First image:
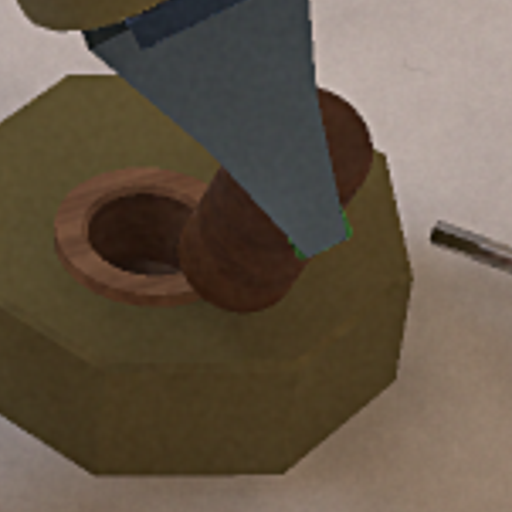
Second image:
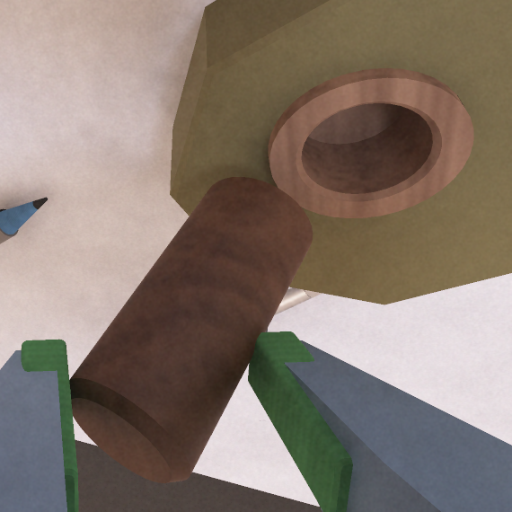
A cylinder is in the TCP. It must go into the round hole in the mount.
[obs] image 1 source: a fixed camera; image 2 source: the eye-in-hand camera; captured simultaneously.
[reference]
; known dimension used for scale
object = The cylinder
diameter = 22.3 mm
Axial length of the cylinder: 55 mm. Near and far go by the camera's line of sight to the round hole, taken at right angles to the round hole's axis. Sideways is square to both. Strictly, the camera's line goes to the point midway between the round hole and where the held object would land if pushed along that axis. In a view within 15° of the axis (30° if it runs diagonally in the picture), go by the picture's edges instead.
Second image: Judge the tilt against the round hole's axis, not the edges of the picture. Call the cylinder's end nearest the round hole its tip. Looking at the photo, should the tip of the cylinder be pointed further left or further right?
It should be pointed further left.
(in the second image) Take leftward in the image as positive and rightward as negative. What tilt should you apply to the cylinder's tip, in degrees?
25°
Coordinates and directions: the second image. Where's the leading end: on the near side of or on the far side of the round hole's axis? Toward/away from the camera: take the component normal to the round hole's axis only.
far side
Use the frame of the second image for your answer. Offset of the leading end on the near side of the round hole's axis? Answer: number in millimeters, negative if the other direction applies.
-3.5
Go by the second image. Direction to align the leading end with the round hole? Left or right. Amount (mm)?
21.5 mm right
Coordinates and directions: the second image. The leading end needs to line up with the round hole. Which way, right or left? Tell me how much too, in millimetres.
21.5 mm right
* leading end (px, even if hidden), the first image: x=235, y=260
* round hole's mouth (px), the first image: x=149, y=229
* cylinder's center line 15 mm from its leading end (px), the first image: x=255, y=229
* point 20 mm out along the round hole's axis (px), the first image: x=158, y=148
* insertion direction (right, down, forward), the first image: [-0.01, 0.74, 0.67]
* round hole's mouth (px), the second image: x=366, y=155
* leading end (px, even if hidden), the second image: x=259, y=214
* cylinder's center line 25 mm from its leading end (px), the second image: x=205, y=301
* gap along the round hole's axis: 7.8 mm
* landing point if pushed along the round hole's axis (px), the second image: x=256, y=188
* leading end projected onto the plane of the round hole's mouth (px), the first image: x=231, y=291
